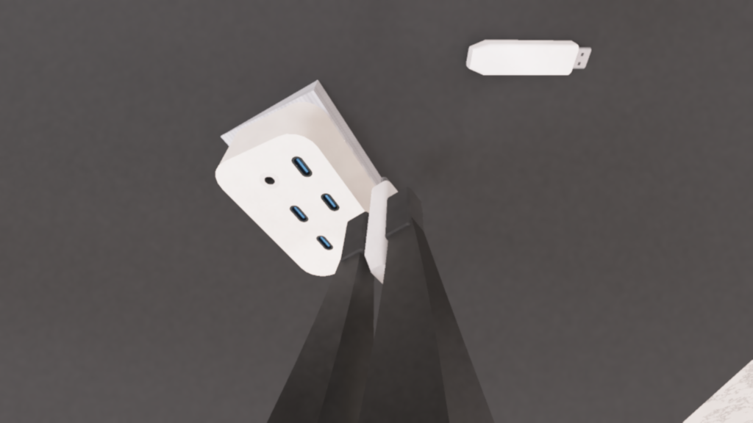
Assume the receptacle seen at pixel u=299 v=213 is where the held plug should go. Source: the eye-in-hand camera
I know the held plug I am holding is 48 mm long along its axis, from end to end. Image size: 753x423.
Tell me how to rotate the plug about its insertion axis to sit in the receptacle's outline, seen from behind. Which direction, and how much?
Clockwise, 9.4 degrees
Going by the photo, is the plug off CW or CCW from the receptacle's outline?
It's off 9.4° CCW.
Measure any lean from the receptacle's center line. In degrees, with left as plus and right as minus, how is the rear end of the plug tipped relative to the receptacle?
+1.6°
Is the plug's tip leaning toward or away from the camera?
It's leaning away from the camera.
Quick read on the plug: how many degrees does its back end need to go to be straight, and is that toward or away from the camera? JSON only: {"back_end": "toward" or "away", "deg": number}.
{"back_end": "away", "deg": 8.1}
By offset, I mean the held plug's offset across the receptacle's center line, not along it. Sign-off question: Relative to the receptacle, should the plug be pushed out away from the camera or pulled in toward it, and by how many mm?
Out away from the camera, 24.0 mm
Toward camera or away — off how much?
24.0 mm toward the camera.
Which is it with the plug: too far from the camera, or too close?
Too close to the camera, 24.0 mm.
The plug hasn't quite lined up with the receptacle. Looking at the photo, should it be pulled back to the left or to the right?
It should be pulled back to the left.
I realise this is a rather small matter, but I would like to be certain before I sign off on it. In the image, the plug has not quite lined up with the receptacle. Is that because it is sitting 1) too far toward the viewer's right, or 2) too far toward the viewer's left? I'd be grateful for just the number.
1
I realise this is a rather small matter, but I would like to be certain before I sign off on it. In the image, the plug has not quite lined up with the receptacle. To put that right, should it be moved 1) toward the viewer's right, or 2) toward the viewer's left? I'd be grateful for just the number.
2
